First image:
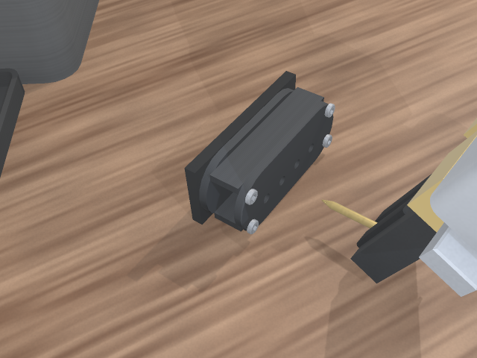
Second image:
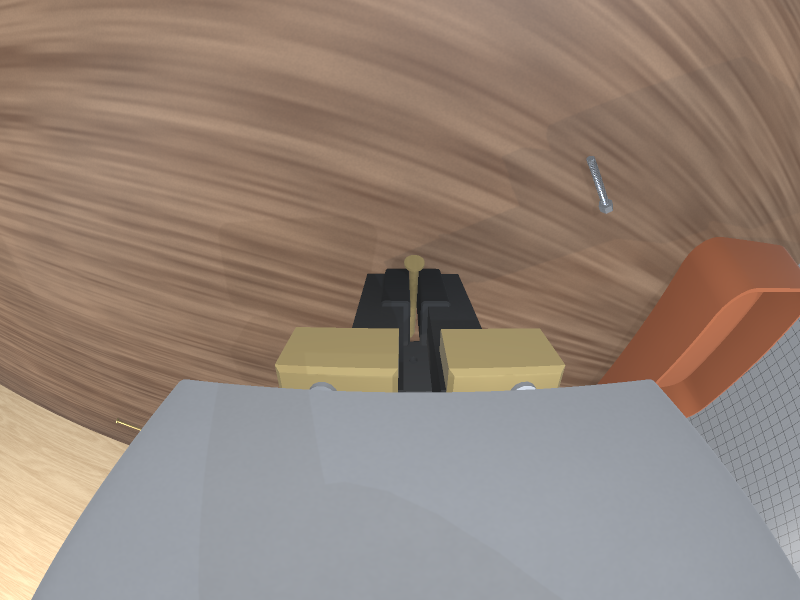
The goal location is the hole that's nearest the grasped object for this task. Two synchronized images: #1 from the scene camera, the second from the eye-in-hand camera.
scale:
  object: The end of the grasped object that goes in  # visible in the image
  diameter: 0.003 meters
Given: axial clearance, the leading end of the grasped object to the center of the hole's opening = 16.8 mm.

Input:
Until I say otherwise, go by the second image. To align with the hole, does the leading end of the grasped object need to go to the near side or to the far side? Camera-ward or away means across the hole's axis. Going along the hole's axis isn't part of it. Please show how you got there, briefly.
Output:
The second image: tip at [410, 337], hole at [413, 360]
The first image: tip at [321, 200], hole at [282, 180]
Let g be the gap along the axis, d the offset away from the second image's camera, and s the offset to the right in the second image
s ≈ -0.5 mm
In the second image it looks 9.7 mm out along the axis: 0.52 g + 0.85 d = 9.7
In the first image it looks 16.0 mm out along the axis: 0.93 g + 0.3 d - 0.22 s = 16.0
Solving: g = 16.7 mm, d = 1.2 mm
Answer: Near side
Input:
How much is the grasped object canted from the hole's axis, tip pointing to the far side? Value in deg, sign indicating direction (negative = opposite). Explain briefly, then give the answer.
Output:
Tip at [410, 337]
30 mm back along its center line: [413, 291]
If it were straight, that would be at [407, 288]
The difference has a component of 3.4 px to the near side
At about 2.07 px/mm, that's 3.4 / 2.07 = 1.6 mm
Its back end leans asin(1.6 / 30) = 3° that way, so its tip points to the far side
Answer: 3
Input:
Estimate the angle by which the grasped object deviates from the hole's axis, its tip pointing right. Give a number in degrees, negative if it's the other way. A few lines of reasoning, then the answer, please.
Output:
Tip at [410, 337]
30 mm back along its center line: [413, 291]
If it were straight, that would be at [407, 288]
The difference has a component of 5.1 px right
At about 2.83 px/mm, that's 5.1 / 2.83 = 1.8 mm
Its back end leans asin(1.8 / 30) = 3° that way, so its tip points left
Answer: -3
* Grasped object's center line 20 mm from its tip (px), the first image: [370, 223]
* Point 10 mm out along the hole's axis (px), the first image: [305, 191]
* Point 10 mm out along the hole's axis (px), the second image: [412, 348]
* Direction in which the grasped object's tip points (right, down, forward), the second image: [0.00, 0.62, 0.79]
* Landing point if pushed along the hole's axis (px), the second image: [412, 358]
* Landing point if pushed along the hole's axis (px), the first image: [283, 181]
